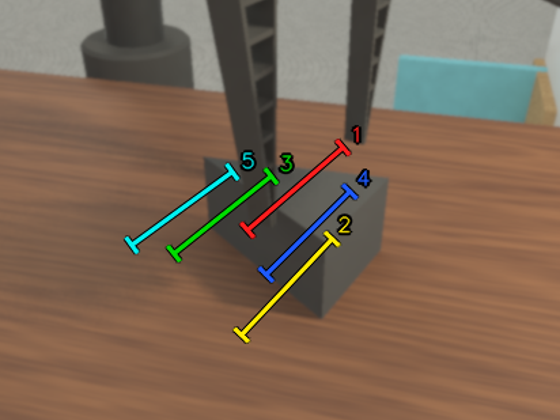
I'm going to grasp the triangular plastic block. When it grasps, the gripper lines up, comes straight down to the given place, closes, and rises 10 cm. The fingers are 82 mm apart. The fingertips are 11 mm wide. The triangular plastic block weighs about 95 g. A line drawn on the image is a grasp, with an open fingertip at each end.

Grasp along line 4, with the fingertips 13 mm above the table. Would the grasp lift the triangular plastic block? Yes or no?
Yes
